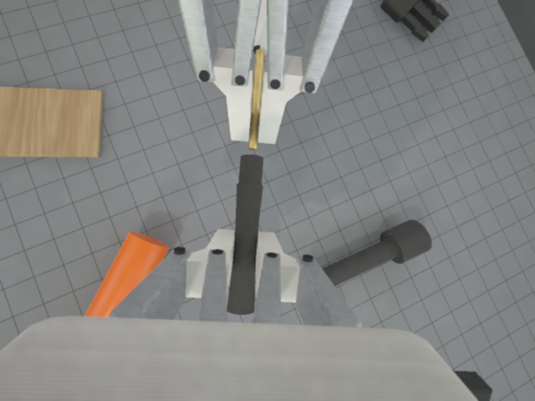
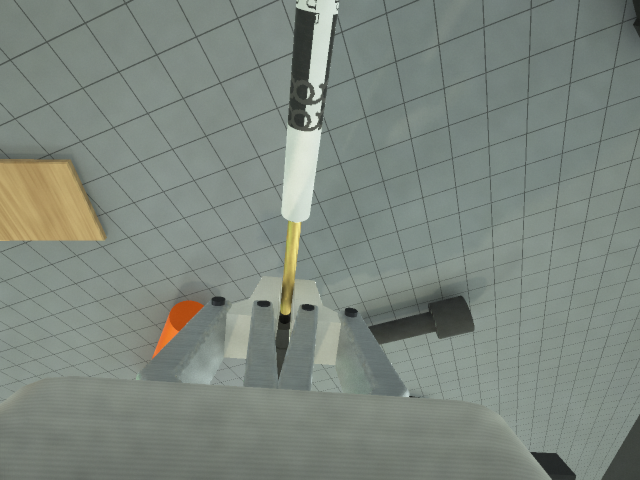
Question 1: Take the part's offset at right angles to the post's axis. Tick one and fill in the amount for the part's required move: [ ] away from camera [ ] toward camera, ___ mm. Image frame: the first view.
Away from camera, 1 mm

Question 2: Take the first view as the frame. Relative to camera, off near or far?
Near

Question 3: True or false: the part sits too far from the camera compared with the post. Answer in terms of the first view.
False
